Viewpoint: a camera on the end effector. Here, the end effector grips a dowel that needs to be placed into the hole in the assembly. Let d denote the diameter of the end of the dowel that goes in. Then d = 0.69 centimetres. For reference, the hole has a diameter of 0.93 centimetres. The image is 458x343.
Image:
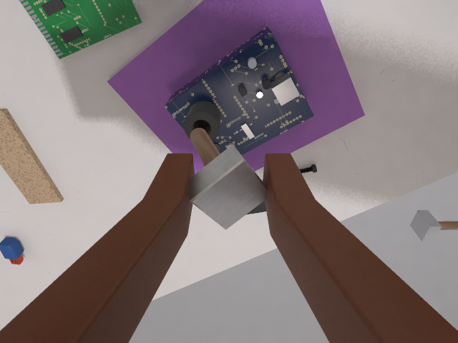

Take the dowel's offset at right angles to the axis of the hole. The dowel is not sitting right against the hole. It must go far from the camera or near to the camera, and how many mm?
Far from the camera, by 9.6 mm.

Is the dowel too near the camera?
Yes

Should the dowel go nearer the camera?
No

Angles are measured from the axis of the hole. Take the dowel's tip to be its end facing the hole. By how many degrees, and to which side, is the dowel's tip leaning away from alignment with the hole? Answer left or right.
21 degrees, left

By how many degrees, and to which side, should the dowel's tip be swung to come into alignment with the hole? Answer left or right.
21 degrees, right

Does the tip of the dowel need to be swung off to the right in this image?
Yes.
